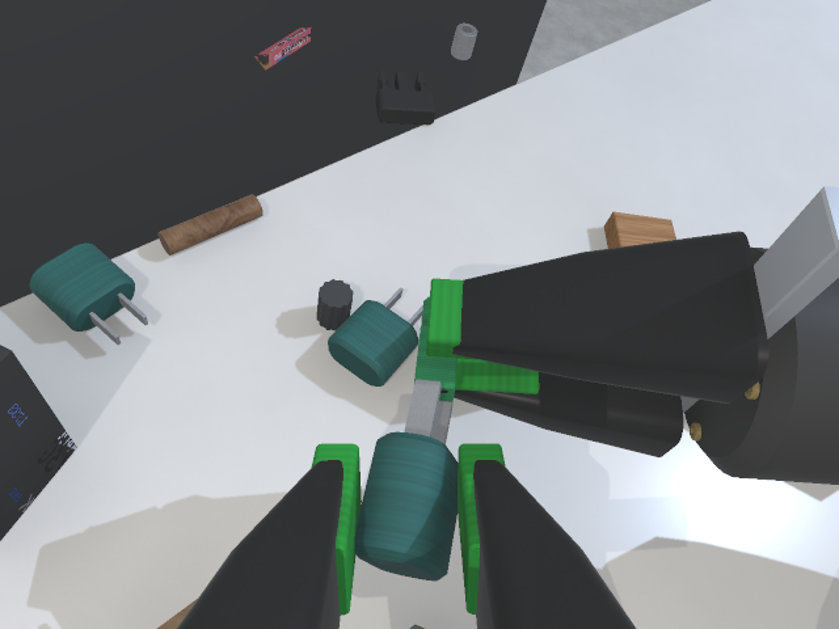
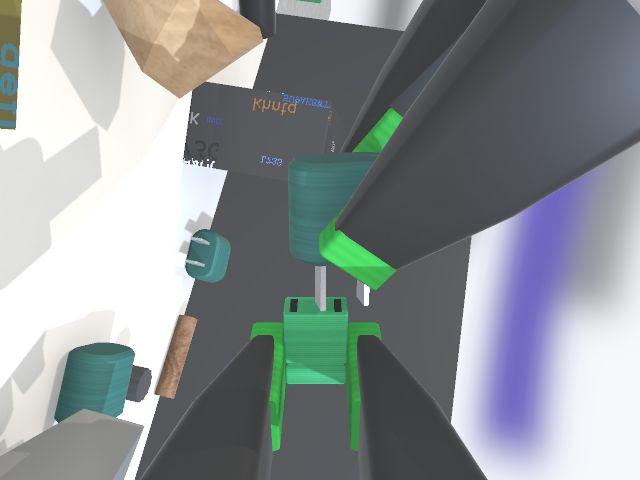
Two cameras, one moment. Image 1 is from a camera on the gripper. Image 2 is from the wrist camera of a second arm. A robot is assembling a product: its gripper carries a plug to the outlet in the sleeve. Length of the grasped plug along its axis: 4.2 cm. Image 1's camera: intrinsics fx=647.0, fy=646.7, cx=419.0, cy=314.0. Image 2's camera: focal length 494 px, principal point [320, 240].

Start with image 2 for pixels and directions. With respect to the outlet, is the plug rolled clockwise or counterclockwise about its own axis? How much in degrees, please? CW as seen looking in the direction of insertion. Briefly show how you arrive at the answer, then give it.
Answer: Across its leading end, its midline runs from [317, 307] to [364, 301]
Matched to the outlet, that would run from [316, 304] to [366, 304]
So it's rolled about 15° counterclockwise
Final answer: counterclockwise, 15°

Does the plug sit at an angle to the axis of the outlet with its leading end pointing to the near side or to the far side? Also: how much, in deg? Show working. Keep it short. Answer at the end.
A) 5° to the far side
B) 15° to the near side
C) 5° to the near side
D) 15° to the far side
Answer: Leading end at [341, 304]
30 mm back along its center line: [343, 203]
If it were straight, that would be at [343, 206]
The difference has a component of 3.7 px to the far side
At about 1.33 px/mm, that's 3.7 / 1.33 = 2.8 mm
Its tail end leans asin(2.8 / 30) = 5° that way, so its leading end points to the near side
Final answer: C

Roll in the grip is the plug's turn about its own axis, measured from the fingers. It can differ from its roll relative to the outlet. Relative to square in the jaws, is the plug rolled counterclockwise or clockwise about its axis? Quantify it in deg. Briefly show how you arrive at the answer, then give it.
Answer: Across its leading end, its midline runs from [317, 307] to [364, 301]
Square in the fingers, that would run from [316, 304] to [366, 304]
So it's rolled about 15° counterclockwise
Final answer: counterclockwise, 15°
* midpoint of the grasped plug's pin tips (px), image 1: [435, 391]
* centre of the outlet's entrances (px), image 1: [433, 399]
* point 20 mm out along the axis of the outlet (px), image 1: [425, 476]
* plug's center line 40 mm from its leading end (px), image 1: [401, 558]
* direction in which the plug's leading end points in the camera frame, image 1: [0.20, -0.87, 0.45]
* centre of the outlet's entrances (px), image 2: [315, 305]
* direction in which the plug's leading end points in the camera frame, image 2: [0.00, 0.94, 0.33]
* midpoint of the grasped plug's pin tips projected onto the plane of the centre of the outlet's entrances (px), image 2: [341, 306]
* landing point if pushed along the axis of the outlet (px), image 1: [435, 389]
